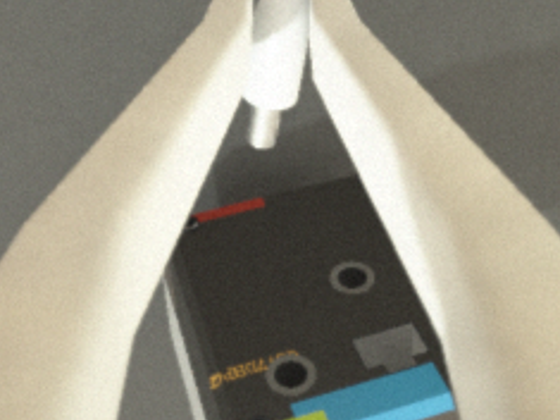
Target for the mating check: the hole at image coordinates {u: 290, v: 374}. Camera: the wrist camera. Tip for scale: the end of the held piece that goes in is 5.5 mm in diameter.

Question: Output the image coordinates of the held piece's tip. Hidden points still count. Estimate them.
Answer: (260, 142)
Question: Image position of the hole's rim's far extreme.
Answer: (289, 360)
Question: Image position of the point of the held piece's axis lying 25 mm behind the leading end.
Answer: (281, 26)
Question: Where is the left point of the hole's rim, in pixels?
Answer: (273, 375)
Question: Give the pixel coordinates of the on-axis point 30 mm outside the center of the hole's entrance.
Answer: (280, 242)
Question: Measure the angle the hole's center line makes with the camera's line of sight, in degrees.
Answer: 42.6°
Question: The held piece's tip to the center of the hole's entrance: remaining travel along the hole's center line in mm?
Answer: 36 mm
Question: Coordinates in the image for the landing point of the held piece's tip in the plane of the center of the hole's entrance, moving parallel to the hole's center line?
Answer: (273, 294)
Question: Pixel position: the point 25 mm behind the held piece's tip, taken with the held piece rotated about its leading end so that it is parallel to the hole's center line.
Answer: (250, 23)
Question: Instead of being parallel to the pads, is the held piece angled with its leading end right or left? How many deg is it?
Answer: left, 8.4°
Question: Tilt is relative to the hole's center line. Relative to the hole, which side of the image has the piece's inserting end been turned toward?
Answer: Left
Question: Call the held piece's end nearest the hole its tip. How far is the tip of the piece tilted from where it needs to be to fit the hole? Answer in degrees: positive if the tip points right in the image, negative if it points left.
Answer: -12.3°
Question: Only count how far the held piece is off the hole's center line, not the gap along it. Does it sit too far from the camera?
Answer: Yes.
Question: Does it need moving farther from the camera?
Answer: No.
